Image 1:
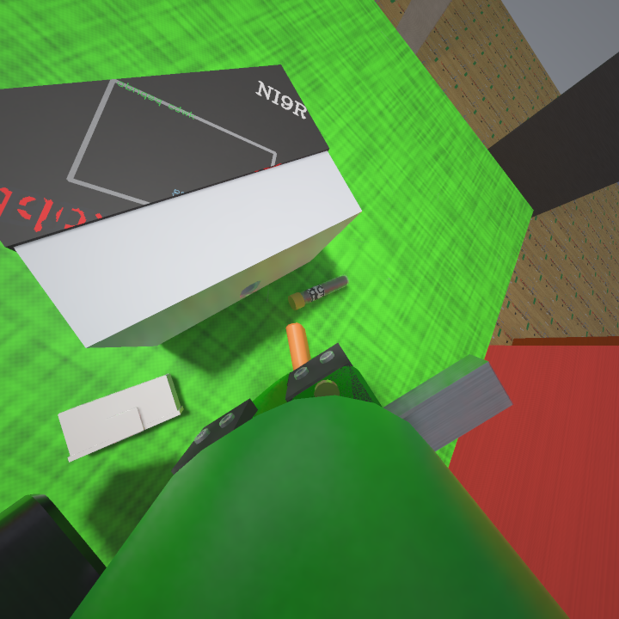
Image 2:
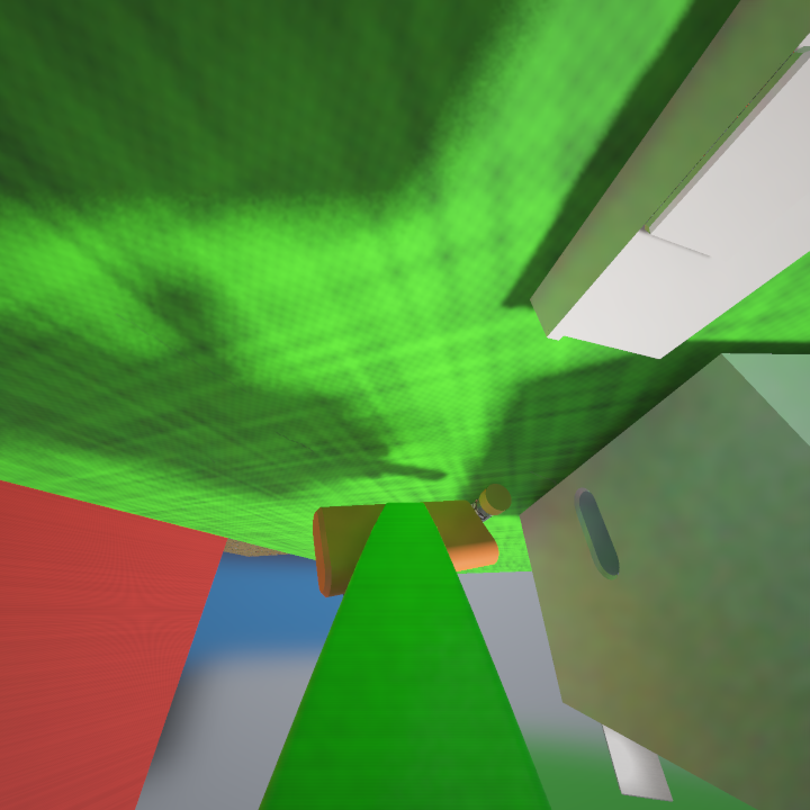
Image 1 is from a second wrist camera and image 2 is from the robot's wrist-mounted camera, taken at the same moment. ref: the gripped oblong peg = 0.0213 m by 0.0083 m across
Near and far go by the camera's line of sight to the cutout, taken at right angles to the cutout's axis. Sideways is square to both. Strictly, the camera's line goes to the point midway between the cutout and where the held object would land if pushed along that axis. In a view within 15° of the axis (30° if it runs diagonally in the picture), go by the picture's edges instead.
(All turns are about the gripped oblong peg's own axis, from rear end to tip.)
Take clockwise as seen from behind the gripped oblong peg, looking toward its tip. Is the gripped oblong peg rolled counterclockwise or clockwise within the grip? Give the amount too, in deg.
3.2° clockwise

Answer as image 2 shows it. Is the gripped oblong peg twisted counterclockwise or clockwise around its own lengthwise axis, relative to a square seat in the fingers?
clockwise

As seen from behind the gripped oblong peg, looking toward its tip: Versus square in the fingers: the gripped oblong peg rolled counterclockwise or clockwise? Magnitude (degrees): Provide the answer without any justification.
3.2° clockwise
